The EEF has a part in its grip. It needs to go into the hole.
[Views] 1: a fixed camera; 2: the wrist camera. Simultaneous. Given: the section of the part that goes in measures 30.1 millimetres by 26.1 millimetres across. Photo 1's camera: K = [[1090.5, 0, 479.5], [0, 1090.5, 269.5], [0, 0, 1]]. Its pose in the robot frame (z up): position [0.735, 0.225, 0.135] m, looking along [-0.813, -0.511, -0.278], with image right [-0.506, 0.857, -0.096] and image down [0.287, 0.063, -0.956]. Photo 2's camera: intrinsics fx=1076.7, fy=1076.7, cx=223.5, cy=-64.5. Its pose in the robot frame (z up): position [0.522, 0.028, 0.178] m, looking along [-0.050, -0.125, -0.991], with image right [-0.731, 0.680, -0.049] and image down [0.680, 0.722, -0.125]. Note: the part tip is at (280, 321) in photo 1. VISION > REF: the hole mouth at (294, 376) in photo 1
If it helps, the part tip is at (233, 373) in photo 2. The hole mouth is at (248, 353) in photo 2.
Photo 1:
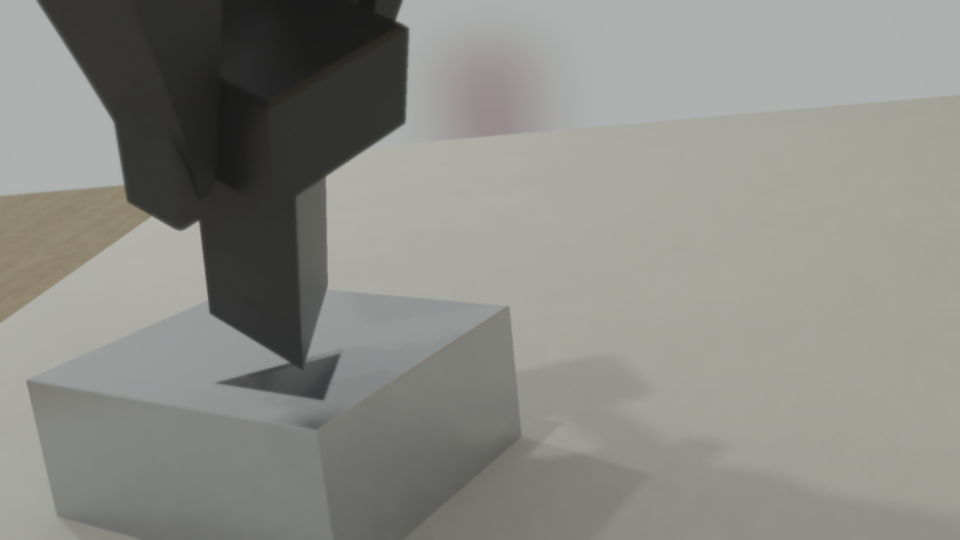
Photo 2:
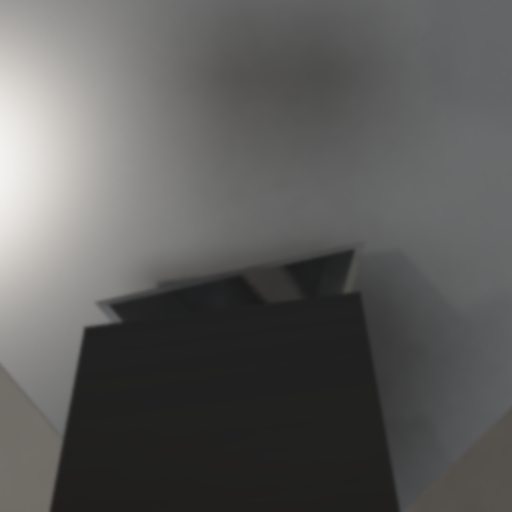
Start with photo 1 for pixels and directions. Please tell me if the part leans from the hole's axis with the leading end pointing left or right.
left
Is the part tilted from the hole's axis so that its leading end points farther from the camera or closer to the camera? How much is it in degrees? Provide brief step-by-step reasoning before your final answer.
If it were straight, the part would be seen about 72° from end-on
It's seen about 47° from end-on
Its tail end leans 72 - 47 = 25° closer to the camera, so its leading end points farther from the camera
Answer: farther, 25°
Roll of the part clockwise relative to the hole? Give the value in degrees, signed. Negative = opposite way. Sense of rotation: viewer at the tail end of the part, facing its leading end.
5
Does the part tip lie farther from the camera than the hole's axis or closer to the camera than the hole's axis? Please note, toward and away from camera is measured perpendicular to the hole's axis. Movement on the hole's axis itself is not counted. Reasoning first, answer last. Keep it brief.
Photo 1: leading end at (280, 321), hole at (294, 376)
Photo 2: leading end at (233, 373), hole at (248, 353)
Let g be the gap along the axis, d the offset away from photo 1's camera, and s the offset to the right in photo 1
s ≈ -1.3 mm
In photo 1 it looks 13.5 mm out along the axis: 0.94 g + 0.35 d = 13.5
In photo 2 it looks 2.3 mm out along the axis: 0.24 g - 0.97 d - 0.04 s = 2.3
Solving: g = 13.9 mm, d = 1.1 mm
Answer: farther
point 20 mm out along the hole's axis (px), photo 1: (282, 299)
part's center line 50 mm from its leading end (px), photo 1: (270, 151)
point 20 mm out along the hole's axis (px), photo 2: (242, 402)
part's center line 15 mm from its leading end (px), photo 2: (234, 483)
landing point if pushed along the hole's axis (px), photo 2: (238, 342)
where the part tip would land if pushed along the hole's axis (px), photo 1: (288, 375)
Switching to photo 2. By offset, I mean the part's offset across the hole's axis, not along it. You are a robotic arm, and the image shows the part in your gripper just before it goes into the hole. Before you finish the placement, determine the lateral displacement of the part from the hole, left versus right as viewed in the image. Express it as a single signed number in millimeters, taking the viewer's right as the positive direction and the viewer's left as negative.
-1.2 mm
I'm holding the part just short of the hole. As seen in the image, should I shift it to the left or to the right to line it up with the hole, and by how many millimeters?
To the right, 1.2 mm
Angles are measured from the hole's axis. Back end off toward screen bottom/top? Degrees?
Toward screen bottom, 26°
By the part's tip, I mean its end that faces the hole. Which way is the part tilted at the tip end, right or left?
Left
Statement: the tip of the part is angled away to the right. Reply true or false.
false
